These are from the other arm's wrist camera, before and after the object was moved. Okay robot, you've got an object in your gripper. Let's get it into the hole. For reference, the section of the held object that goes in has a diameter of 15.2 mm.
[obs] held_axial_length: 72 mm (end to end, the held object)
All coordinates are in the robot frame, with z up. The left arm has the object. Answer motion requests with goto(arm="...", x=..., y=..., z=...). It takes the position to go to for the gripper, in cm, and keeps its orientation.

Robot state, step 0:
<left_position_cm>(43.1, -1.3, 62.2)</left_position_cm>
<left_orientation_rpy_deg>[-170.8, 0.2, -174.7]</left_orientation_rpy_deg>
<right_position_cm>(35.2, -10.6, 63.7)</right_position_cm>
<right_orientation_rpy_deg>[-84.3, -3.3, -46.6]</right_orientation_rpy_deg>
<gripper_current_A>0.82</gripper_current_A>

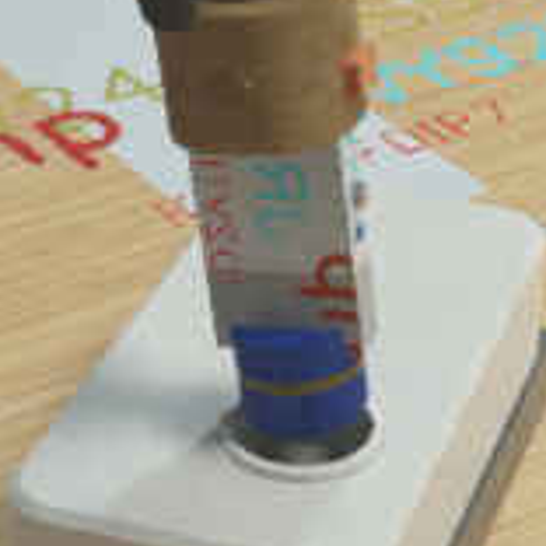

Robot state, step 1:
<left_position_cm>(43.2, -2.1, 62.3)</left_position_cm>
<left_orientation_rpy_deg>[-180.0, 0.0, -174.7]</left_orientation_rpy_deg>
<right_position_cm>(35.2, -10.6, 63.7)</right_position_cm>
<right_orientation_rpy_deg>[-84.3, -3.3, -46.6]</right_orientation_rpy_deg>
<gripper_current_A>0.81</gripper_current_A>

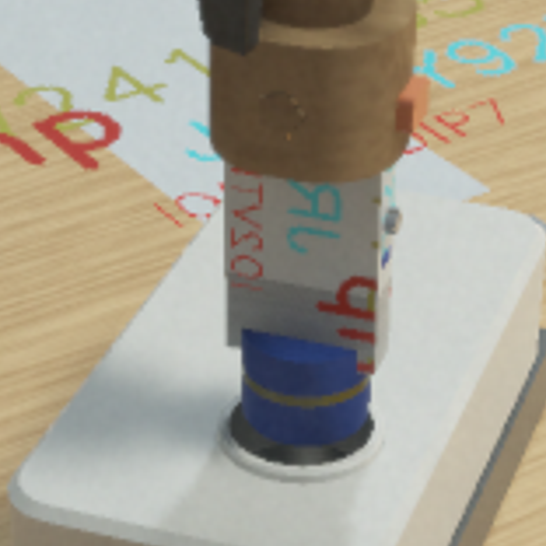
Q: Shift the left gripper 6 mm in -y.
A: goto(arm="left", x=43.2, y=-2.7, z=62.3)

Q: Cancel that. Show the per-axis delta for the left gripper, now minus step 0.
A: (0.1, -0.8, 0.1)

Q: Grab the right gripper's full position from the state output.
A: (35.2, -10.6, 63.7)
